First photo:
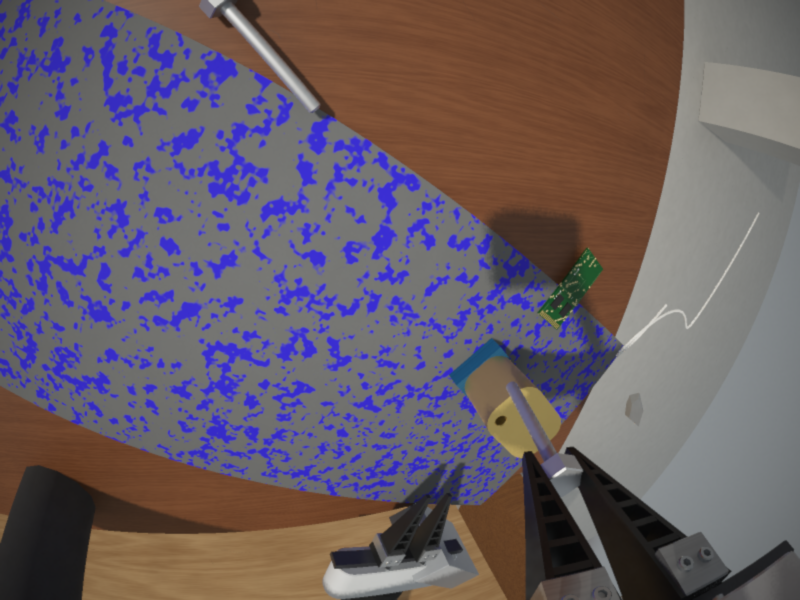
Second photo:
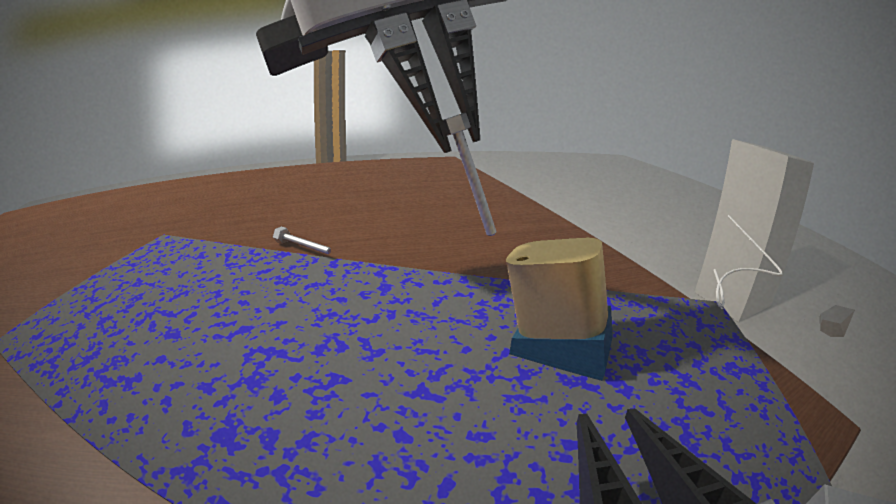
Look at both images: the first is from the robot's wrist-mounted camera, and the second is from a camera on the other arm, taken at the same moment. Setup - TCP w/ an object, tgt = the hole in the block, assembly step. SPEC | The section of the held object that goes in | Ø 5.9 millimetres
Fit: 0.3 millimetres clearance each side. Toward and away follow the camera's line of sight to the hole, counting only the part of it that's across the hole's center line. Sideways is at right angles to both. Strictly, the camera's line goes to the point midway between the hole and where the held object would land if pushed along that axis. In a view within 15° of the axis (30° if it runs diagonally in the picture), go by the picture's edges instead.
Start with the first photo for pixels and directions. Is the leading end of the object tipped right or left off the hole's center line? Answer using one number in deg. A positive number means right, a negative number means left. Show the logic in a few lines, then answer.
Leading end at (511, 385)
50 mm back along its center line: (545, 447)
If it were straight, that would be at (559, 443)
The difference has a component of 14.5 px left
At about 2.56 px/mm, that's 14.5 / 2.56 = 5.7 mm
Its tail end leans asin(5.7 / 50) = 7° that way, so its leading end points right
So: 7

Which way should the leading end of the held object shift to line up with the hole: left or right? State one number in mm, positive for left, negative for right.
15.7

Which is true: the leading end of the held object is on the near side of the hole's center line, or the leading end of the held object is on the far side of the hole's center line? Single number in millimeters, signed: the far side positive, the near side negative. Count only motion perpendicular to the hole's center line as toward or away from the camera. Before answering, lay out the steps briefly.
The first photo: leading end at (511, 385), hole at (500, 421)
The second photo: leading end at (492, 234), hole at (522, 258)
Let g be the gap along the axis, d the offset away from the first photo's camera, and s the offset to the right in the first photo
s ≈ 15.7 mm
In the first photo it looks -12.0 mm out along the axis: 0.67 g + 0.74 d - 0.04 s = -12.0
In the second photo it looks 16.5 mm out along the axis: 0.94 g - 0.14 d + 0.3 s = 16.5
Solving: g = 9.0 mm, d = -23.5 mm
So: -23.5

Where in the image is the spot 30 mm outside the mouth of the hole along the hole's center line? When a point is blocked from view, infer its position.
(522, 453)

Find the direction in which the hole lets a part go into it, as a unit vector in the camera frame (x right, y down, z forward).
[-0.14, -0.26, 0.95]

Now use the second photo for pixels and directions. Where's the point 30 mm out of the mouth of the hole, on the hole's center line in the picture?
(512, 202)

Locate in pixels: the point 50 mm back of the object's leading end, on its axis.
(464, 152)

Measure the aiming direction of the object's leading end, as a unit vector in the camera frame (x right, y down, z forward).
[0.33, 0.89, 0.33]

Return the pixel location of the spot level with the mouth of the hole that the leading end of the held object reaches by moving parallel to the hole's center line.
(495, 249)

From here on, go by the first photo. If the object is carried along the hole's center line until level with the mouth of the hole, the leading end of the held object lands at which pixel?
(504, 377)

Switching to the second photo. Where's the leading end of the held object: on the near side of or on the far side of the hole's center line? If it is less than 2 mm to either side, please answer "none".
Far side

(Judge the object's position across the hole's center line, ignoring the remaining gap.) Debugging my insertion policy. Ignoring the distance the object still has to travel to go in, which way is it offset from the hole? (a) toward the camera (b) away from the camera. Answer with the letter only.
b
